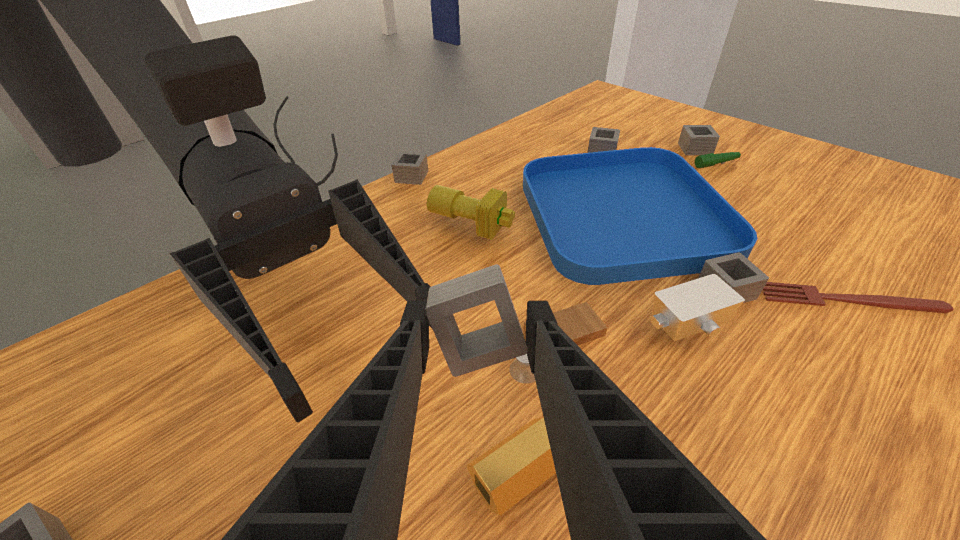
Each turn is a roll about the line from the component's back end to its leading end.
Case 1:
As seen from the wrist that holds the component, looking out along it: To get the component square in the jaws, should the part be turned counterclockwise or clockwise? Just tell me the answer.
Clockwise
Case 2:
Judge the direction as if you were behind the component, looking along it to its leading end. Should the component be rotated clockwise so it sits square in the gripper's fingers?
Yes
